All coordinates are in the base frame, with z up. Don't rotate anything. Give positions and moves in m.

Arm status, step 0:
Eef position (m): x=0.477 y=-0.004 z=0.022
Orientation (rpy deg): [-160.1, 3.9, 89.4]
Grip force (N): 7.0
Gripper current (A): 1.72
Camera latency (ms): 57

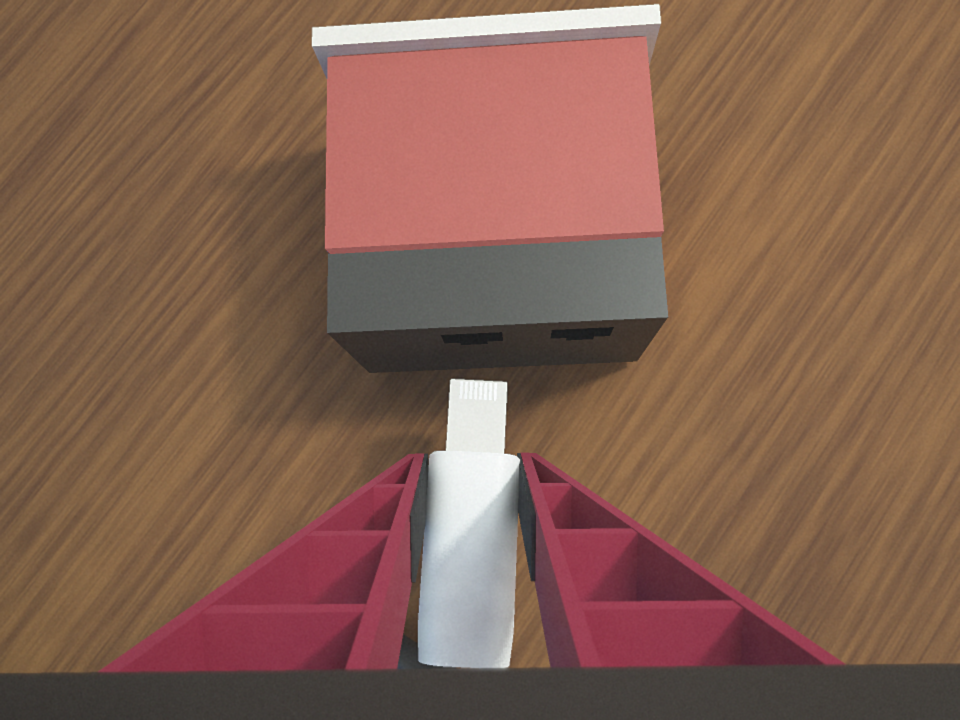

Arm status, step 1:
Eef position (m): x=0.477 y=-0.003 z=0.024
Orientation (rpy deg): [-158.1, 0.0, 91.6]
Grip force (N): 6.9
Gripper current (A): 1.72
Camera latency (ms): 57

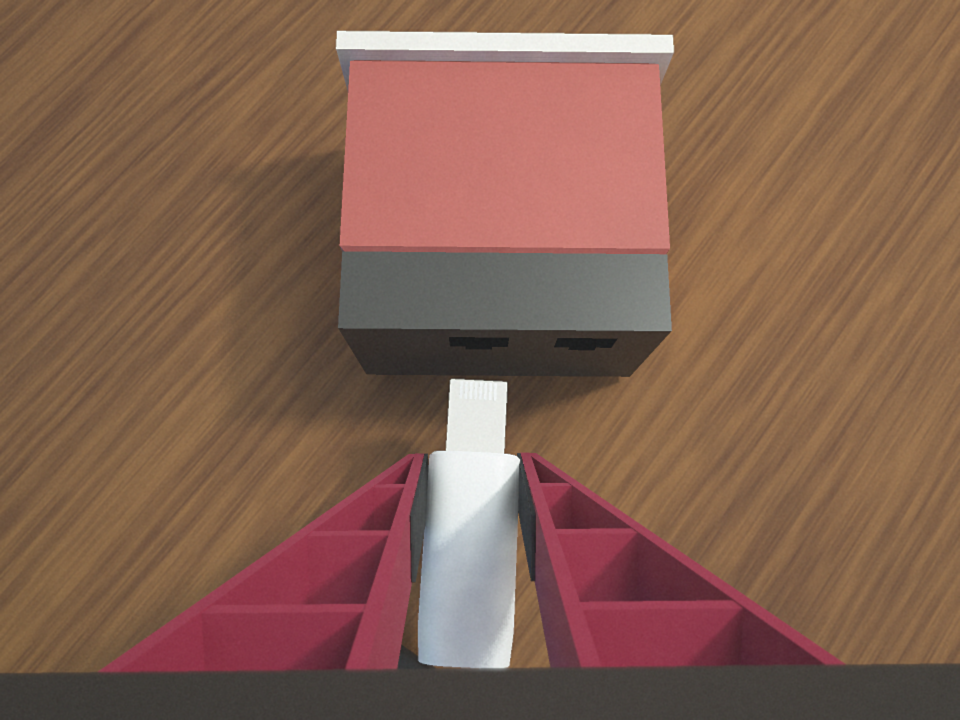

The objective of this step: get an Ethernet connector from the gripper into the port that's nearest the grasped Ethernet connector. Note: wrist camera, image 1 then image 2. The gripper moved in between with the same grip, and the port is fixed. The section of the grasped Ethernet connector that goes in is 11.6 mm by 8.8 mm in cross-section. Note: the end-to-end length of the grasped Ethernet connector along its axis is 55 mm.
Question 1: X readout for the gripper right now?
0.477 m
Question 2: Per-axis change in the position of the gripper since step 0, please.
x=0.000 y=0.001 z=0.002
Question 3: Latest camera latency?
57 ms
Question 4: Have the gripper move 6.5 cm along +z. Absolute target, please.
x=0.477 y=-0.003 z=0.089
